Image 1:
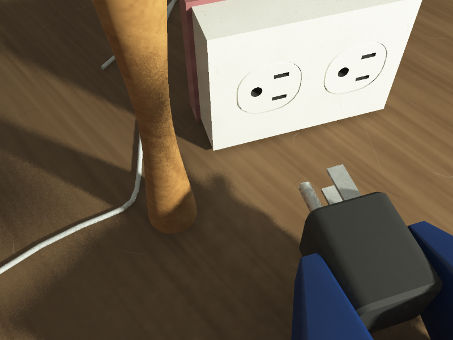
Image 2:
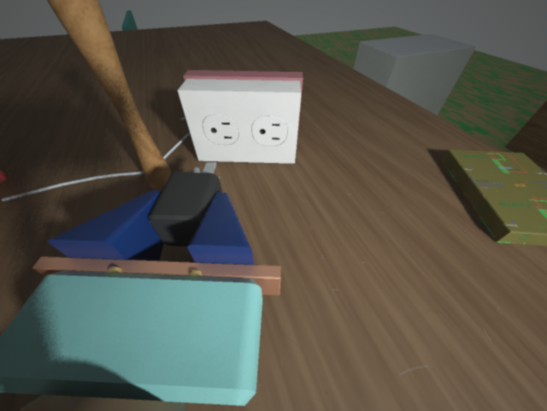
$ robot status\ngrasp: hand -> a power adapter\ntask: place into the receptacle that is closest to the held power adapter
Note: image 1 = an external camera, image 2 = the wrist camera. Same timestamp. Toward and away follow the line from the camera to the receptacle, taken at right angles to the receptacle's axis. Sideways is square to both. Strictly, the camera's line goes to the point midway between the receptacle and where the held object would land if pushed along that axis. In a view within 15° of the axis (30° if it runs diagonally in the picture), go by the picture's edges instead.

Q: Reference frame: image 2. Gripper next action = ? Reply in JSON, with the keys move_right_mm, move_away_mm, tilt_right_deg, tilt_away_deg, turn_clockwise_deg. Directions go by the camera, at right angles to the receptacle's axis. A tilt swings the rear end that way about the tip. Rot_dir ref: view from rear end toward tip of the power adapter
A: {"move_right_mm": -0.1, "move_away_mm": 0.0, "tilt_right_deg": 0, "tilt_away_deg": 0, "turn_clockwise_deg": 0}

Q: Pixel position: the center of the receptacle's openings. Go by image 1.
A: (269, 89)

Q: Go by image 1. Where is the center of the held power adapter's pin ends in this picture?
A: (318, 180)

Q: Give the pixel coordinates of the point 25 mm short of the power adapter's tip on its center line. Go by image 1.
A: (349, 237)

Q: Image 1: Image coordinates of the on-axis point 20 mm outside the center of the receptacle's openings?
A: (286, 121)

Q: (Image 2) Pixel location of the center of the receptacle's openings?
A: (220, 130)

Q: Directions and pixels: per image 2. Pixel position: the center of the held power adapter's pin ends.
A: (206, 170)

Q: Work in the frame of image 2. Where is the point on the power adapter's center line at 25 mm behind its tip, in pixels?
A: (196, 196)

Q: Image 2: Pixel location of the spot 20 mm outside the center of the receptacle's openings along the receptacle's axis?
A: (215, 143)

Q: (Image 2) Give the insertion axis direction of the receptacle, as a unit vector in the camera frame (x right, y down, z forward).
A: [0.04, -0.74, 0.67]

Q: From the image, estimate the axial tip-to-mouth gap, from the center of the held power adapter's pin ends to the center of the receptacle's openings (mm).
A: 51.8

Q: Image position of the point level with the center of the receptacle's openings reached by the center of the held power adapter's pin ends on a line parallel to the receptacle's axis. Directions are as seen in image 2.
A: (220, 130)

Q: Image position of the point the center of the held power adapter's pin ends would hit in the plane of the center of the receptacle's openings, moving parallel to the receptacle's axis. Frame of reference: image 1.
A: (269, 89)
